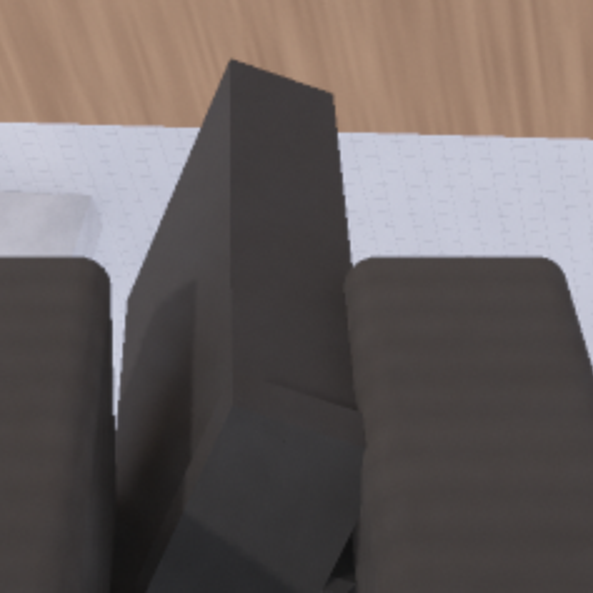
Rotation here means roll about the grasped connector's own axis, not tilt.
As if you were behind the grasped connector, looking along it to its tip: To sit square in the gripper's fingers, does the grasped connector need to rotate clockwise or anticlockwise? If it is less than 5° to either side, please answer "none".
Anticlockwise
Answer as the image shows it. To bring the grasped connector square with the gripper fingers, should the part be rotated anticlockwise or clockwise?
Anticlockwise
